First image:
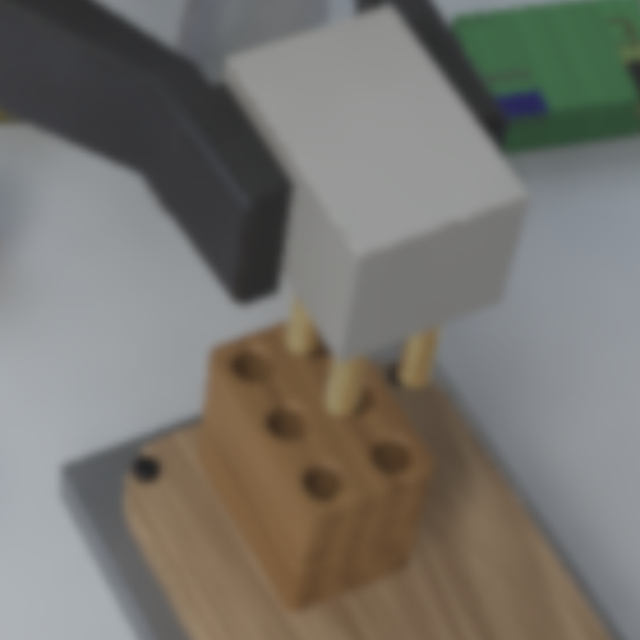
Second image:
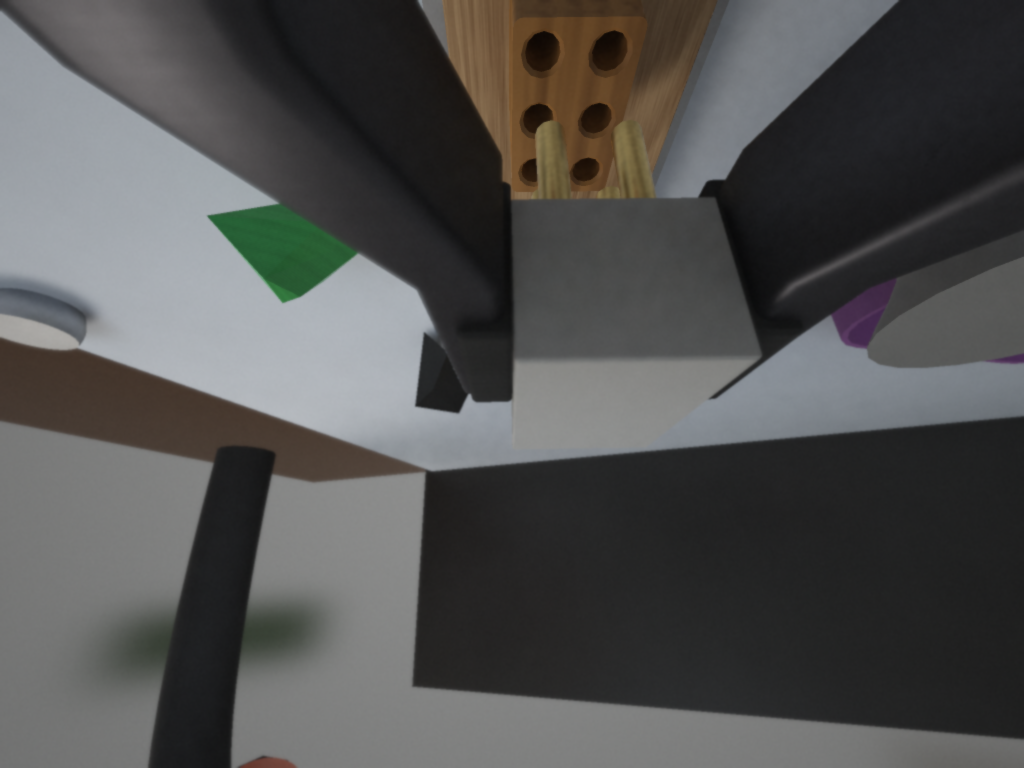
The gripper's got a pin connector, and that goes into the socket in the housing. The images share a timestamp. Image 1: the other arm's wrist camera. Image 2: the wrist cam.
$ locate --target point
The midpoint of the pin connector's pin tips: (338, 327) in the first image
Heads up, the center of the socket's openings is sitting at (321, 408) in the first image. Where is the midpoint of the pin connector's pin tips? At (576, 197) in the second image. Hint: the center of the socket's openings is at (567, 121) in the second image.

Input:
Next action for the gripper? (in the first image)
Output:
It's lined up and straight, so slide it straight in.
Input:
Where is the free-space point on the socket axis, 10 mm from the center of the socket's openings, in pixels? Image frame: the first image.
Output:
(328, 369)
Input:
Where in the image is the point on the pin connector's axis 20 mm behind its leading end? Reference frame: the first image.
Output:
(354, 238)
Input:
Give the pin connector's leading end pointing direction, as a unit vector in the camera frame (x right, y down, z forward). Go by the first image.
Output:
[-0.05, 0.54, 0.84]
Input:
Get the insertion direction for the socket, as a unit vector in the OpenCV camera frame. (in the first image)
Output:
[-0.05, 0.54, 0.84]
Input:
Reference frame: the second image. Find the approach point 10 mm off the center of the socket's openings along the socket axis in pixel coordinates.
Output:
(571, 155)
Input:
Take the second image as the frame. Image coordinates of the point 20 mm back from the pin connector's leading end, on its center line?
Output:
(586, 286)
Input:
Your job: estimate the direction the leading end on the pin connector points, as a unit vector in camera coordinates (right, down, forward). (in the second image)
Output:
[-0.02, -0.92, 0.40]
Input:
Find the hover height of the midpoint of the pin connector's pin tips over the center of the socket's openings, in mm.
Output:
20.8
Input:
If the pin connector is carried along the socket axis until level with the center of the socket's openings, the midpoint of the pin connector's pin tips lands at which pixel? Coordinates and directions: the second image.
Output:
(567, 123)
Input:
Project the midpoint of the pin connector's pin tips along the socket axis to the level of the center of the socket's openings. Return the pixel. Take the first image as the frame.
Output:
(322, 409)
